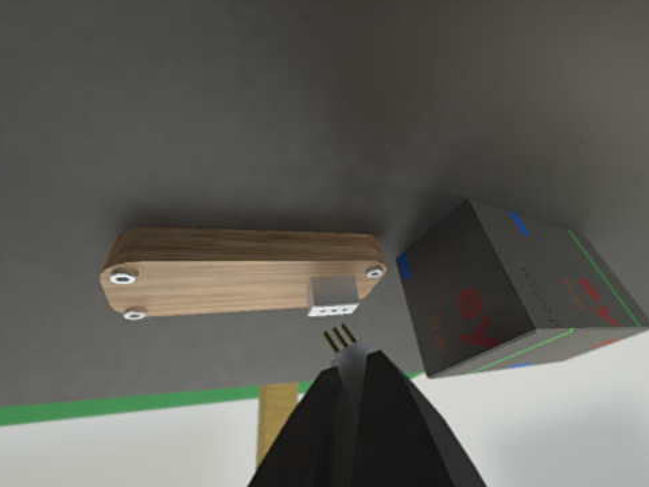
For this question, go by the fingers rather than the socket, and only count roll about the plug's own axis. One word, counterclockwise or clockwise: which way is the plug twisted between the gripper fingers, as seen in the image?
counterclockwise
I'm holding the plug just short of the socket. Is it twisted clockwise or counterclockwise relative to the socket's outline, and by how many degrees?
Clockwise, 16 degrees.
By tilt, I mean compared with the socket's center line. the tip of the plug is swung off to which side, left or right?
left
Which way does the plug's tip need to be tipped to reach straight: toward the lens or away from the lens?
Toward the lens, by 6°.
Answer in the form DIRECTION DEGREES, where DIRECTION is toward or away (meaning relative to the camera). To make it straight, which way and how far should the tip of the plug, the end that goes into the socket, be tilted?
toward 6
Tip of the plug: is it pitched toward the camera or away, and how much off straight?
Away, 6°
